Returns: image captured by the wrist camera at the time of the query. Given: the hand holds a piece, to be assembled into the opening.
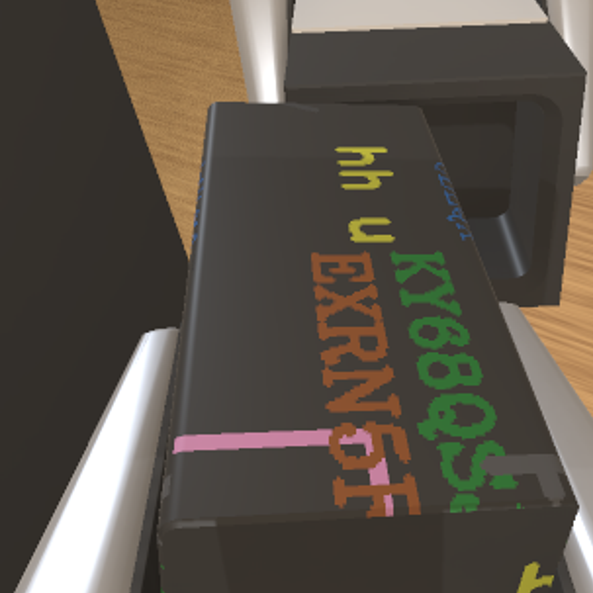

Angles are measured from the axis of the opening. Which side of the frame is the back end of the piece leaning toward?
Right
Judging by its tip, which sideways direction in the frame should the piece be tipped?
Right
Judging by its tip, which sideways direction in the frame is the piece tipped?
Left
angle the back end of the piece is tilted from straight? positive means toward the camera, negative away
-2°
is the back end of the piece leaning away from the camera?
yes
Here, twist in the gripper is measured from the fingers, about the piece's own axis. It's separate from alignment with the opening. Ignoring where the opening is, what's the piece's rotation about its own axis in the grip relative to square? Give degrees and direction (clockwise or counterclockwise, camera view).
7° clockwise
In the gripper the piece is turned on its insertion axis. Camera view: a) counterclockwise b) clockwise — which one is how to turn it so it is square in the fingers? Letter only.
a
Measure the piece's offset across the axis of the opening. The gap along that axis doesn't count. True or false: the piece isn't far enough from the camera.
True
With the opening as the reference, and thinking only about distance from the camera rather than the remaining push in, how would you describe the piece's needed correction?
Further from the camera
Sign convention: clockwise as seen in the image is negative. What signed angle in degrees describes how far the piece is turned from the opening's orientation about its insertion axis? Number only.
-7
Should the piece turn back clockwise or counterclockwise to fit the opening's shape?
counterclockwise
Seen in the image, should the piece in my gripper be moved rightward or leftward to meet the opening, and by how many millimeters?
Rightward, 17.3 mm
